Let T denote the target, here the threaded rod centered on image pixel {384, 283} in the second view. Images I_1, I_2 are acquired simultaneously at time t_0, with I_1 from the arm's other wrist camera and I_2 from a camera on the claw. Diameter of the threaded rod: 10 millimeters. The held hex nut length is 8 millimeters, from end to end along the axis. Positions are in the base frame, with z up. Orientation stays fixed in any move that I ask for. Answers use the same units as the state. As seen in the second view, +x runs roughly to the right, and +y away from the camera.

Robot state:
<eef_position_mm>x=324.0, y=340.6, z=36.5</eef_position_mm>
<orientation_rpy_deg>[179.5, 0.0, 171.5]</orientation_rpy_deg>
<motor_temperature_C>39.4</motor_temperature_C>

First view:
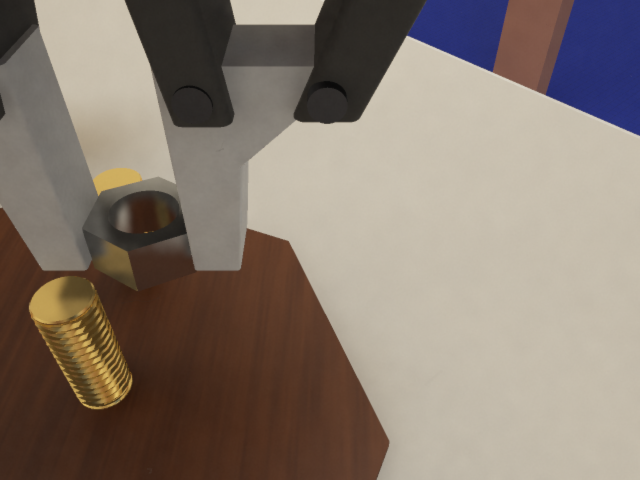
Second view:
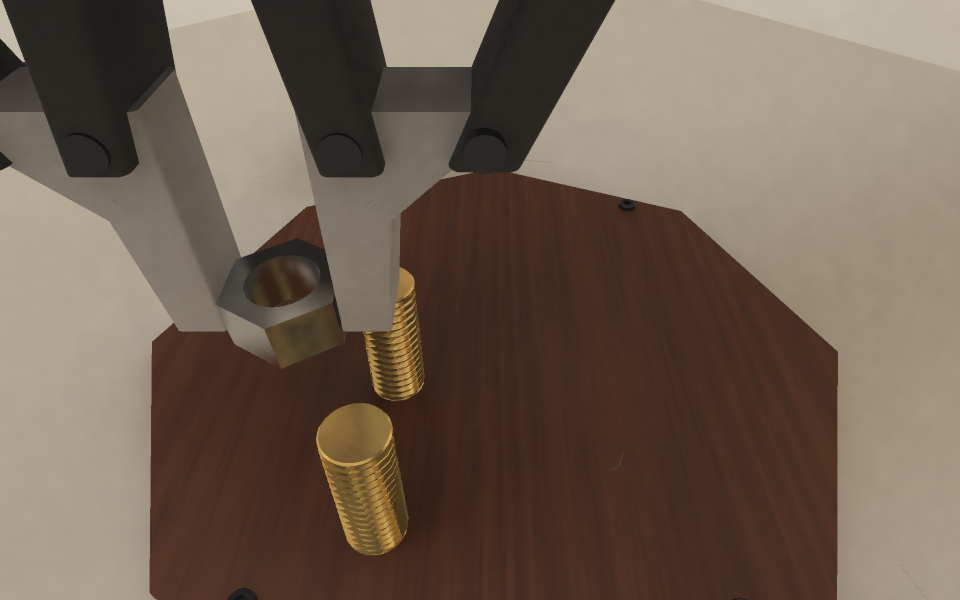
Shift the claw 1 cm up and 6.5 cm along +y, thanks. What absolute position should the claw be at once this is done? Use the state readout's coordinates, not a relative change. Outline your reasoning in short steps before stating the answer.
Now at x=324.0, y=340.6, z=36.5
Move by x=0.0, y=65.0, z=10.0
x: 324.0 + 0.0 = 324.0
y: 340.6 + 65.0 = 405.6
z: 36.5 + 10.0 = 46.5
Answer: x=324.0, y=405.6, z=46.5
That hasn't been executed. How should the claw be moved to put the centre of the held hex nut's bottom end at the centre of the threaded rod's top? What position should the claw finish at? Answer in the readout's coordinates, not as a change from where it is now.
x=337.2, y=348.1, z=35.9
